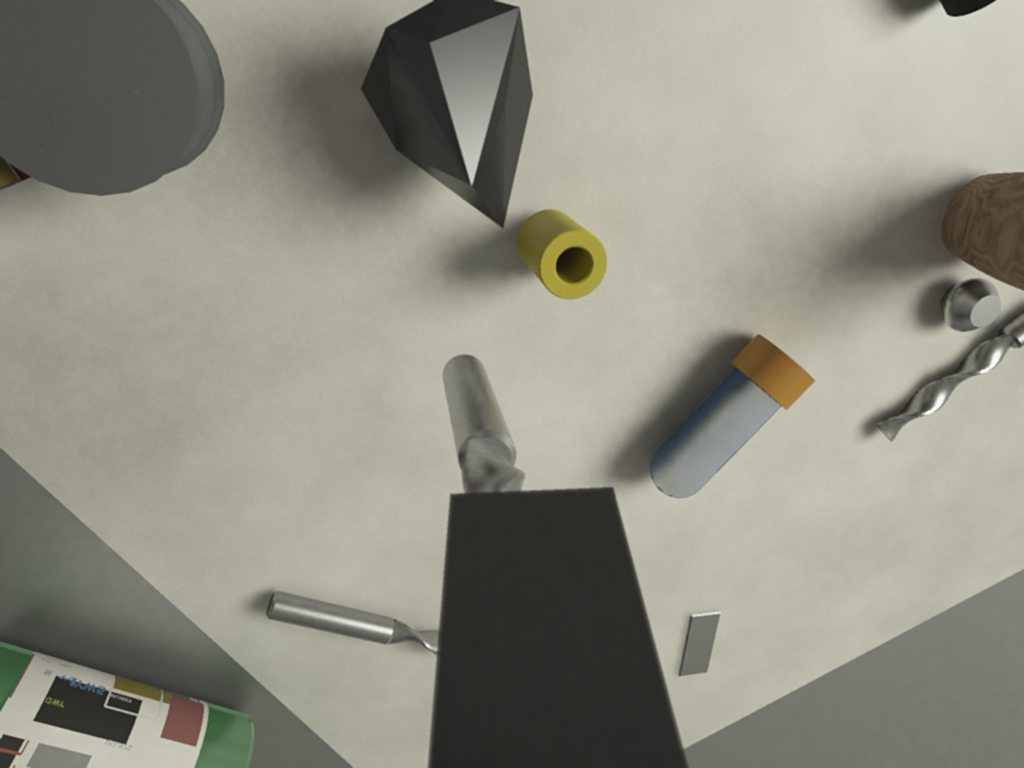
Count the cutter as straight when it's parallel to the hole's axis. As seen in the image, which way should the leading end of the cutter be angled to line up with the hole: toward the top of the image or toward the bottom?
top

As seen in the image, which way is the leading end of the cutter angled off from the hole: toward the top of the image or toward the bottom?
bottom

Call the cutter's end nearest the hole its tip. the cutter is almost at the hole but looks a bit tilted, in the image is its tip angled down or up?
its tip is angled down.

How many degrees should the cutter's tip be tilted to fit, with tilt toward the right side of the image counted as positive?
-2°

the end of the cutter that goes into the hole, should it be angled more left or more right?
left

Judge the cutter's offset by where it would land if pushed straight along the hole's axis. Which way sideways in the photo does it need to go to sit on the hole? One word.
right

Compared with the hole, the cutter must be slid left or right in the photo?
Right

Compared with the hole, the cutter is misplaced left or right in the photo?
Left

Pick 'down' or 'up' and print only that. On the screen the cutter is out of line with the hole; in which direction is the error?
down
